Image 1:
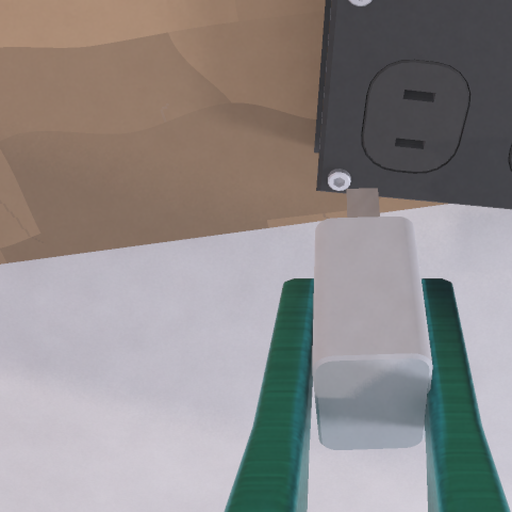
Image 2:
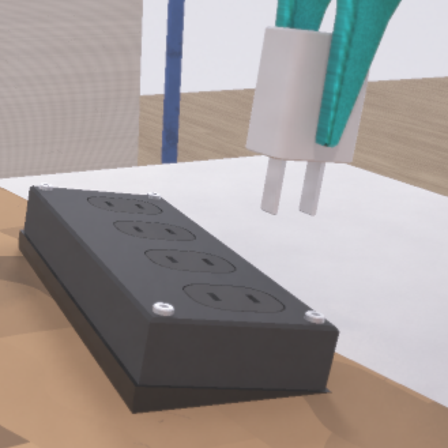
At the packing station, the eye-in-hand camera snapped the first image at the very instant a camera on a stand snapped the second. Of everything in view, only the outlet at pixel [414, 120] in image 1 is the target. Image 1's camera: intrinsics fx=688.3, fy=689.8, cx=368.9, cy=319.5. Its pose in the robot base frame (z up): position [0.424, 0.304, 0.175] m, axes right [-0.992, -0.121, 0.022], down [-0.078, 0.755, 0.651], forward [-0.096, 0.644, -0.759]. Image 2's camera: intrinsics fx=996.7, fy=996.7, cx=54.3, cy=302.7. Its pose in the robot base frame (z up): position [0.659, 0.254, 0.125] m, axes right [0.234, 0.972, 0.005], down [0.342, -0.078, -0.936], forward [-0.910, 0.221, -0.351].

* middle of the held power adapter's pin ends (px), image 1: (362, 215)
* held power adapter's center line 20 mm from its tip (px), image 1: (365, 282)
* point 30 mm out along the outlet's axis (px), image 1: (421, 202)
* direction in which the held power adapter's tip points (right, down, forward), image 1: [-0.04, -0.73, 0.68]
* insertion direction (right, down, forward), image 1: [-0.01, -0.75, 0.66]
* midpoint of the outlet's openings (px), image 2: (233, 297)
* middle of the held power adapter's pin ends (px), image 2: (287, 213)
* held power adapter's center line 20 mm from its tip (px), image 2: (300, 141)
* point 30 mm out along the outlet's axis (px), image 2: (253, 199)
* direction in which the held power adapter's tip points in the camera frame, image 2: [-0.11, 0.95, 0.29]
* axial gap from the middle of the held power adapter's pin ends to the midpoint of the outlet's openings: 30 mm
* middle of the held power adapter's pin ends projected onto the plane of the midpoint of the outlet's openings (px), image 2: (266, 312)
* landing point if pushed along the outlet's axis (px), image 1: (362, 134)

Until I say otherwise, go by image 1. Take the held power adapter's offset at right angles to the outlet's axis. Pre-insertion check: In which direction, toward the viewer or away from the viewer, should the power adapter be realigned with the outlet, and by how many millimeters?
Toward the viewer, 3 mm

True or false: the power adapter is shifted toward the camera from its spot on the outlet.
False

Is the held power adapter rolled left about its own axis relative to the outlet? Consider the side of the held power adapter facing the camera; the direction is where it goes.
yes

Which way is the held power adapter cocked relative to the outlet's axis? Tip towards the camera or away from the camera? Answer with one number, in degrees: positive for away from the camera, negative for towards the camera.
1

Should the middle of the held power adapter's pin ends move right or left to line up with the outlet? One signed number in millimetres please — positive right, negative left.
12

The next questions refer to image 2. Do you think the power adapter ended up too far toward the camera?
Yes

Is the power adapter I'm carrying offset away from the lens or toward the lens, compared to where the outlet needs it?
It's offset toward the lens.
